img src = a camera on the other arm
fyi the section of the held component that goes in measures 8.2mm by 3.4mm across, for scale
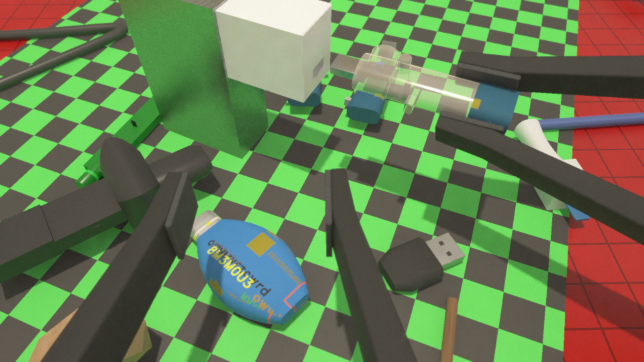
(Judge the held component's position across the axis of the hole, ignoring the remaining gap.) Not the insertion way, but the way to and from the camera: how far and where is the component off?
3 mm too close to the camera

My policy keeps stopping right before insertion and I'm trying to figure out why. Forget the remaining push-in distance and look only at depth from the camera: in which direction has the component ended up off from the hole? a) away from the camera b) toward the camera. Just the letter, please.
b

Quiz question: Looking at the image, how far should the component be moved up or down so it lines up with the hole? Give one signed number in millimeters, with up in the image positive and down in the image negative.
-3 mm

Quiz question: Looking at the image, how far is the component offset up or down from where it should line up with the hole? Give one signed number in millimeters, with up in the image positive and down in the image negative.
+3 mm

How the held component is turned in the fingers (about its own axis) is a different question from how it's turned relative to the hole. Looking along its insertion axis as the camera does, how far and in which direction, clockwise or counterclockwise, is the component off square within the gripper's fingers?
It's 25° clockwise off square in the fingers.

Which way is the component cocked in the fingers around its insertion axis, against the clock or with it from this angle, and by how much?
With the clock, 25°
